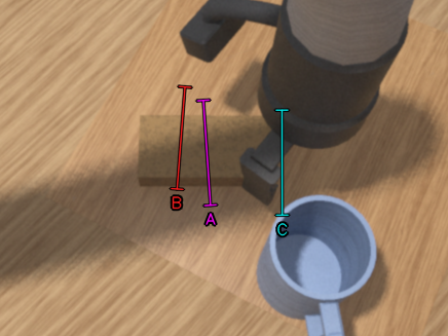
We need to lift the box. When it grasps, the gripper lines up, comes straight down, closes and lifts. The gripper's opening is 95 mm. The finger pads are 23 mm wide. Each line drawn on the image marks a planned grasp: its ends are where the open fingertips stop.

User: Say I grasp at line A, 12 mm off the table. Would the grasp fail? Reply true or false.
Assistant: false
